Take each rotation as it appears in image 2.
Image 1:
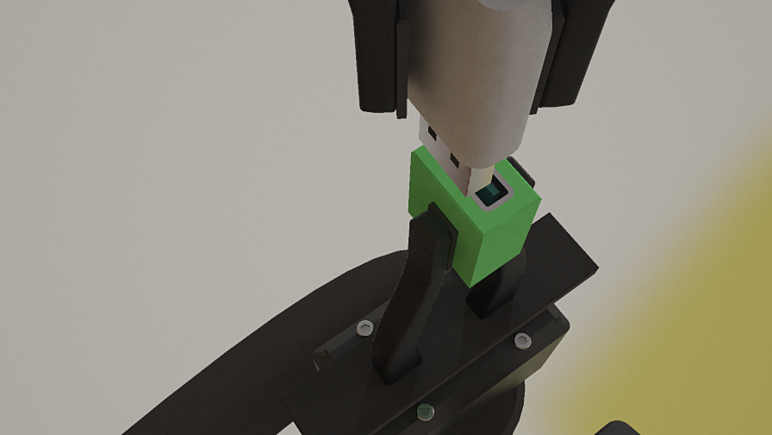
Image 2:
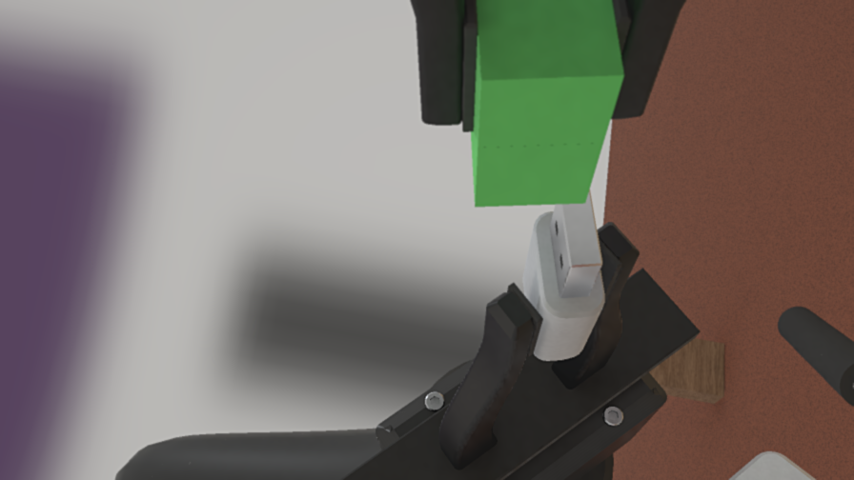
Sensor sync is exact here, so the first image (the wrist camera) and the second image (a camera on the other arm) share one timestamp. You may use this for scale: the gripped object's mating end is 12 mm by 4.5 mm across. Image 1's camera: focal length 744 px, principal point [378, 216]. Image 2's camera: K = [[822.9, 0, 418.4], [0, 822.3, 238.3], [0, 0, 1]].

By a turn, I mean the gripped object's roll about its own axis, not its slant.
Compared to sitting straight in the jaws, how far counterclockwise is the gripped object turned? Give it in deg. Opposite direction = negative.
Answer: -31.3
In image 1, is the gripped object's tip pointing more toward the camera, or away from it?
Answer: Away
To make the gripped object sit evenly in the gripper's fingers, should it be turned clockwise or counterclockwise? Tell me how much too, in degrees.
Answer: 31.3 deg counterclockwise
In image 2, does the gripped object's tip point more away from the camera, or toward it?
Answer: Toward
